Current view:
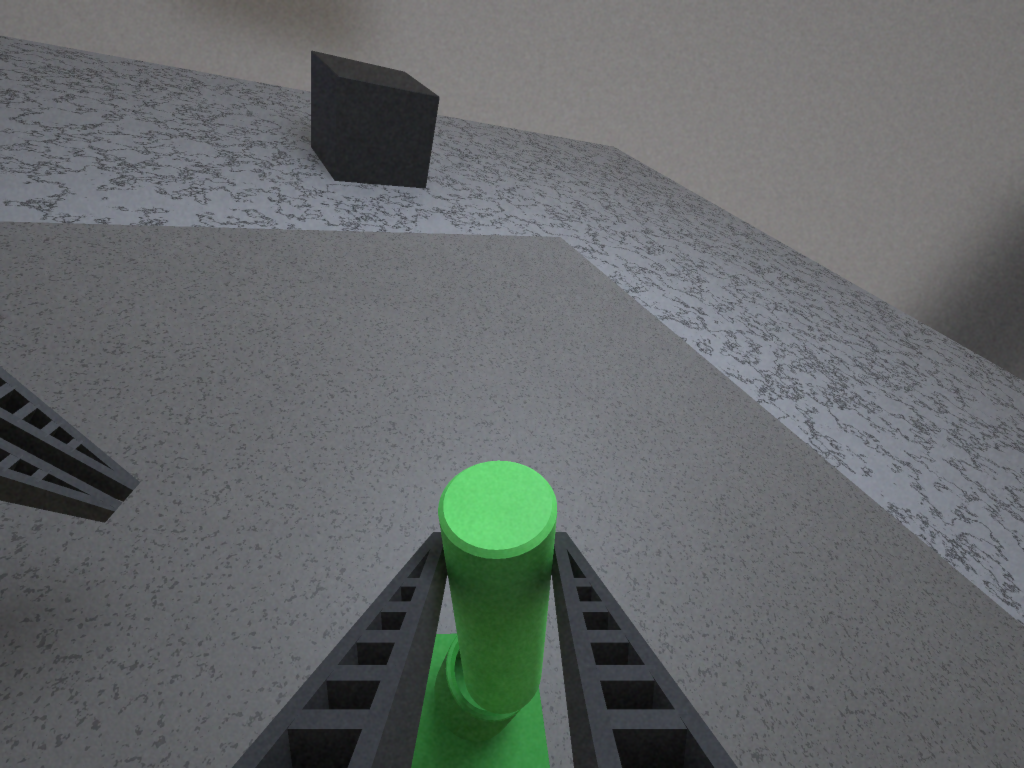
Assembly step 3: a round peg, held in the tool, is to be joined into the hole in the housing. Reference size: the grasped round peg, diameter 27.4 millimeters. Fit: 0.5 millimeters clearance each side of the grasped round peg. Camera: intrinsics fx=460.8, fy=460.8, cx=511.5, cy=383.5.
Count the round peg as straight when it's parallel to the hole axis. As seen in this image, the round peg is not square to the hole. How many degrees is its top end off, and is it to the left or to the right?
15 degrees, to the left
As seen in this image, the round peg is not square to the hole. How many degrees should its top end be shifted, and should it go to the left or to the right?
15 degrees, to the right
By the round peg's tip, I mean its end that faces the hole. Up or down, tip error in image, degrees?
Down 2°
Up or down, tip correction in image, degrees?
Up 2°
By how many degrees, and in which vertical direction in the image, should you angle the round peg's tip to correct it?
2° up
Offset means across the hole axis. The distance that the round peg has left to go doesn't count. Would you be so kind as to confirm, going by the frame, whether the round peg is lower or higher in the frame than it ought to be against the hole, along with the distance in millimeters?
Lower, 7.6 mm
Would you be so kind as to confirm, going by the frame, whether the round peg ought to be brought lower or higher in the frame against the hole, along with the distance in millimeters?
Higher, 7.6 mm
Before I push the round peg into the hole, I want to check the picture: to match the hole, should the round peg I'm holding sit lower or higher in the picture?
higher
